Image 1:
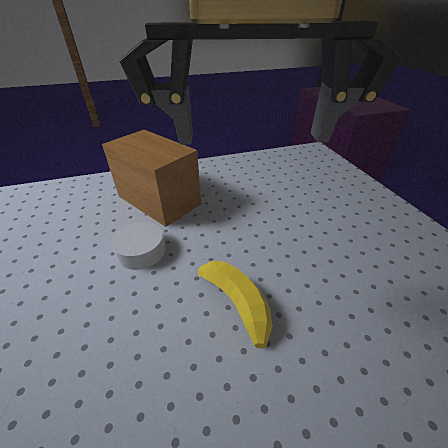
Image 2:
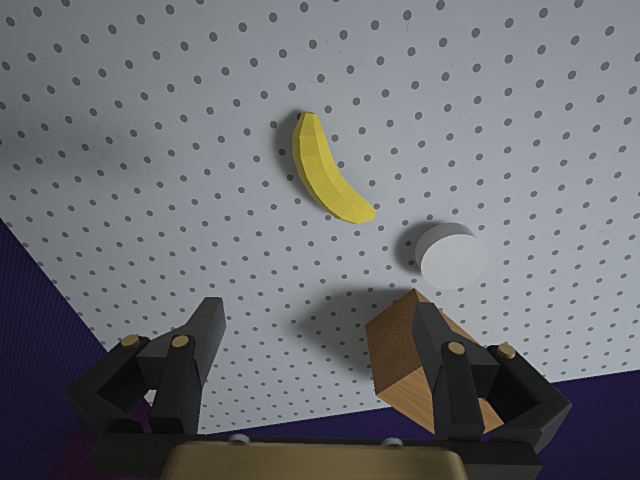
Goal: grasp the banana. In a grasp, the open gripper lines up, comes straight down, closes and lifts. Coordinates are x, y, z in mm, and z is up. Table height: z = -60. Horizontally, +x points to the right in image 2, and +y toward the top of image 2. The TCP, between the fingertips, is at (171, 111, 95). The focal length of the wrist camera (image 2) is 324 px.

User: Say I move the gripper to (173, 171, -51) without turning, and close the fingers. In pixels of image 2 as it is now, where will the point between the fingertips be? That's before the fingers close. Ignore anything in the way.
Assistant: (326, 103)

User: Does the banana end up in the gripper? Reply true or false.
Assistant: false

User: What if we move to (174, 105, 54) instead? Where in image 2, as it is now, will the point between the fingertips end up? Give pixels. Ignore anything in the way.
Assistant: (326, 268)

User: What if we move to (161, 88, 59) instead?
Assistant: (301, 301)

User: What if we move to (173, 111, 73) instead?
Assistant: (325, 280)

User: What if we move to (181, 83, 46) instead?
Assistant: (338, 293)
